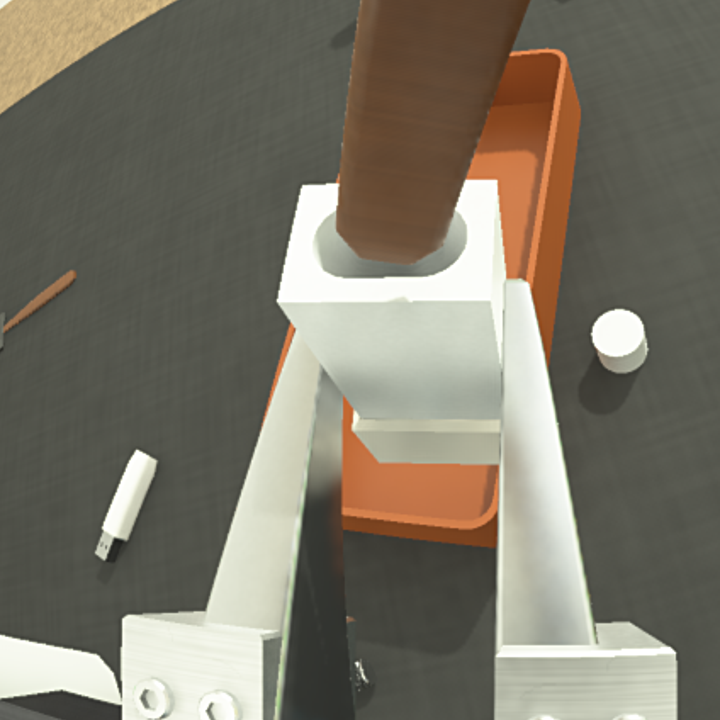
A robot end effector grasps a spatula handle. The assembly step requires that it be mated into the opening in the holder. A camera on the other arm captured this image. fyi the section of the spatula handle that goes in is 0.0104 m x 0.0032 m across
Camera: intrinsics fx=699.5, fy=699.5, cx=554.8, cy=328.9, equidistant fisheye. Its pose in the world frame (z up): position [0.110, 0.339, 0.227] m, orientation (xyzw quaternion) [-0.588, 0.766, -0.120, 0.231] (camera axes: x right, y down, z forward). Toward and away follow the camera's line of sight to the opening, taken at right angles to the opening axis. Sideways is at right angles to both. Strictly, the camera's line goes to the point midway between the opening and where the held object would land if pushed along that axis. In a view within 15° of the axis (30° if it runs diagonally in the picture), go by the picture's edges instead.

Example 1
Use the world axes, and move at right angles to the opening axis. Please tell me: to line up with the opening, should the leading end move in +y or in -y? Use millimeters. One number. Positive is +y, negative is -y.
0

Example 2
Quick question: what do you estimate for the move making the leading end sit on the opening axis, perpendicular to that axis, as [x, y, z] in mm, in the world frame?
[4.3, 0.1, 0.3]

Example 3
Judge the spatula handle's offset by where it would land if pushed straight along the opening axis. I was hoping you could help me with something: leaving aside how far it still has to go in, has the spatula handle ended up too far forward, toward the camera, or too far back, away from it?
forward

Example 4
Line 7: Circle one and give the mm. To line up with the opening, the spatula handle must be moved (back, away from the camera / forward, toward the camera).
Back, away from the camera, 4 mm

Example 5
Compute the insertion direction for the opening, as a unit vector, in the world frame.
[0.07, 0.21, -0.97]

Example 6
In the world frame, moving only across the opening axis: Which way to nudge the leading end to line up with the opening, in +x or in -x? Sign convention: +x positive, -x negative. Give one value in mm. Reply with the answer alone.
+4

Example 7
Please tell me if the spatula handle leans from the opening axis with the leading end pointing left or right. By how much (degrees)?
16 degrees left

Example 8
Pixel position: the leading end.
(386, 253)

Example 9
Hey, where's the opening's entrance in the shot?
(388, 238)

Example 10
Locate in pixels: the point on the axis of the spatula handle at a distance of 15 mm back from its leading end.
(406, 155)

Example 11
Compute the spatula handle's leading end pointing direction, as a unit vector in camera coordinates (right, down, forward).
[-0.31, 0.43, 0.85]

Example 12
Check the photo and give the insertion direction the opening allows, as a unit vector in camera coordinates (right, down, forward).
[-0.01, 0.44, 0.90]

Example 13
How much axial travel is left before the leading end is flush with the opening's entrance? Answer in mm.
4 mm

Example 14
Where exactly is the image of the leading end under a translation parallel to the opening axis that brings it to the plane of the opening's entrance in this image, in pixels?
(393, 272)

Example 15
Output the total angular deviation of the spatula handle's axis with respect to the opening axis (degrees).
17

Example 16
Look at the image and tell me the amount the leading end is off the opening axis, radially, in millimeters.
4
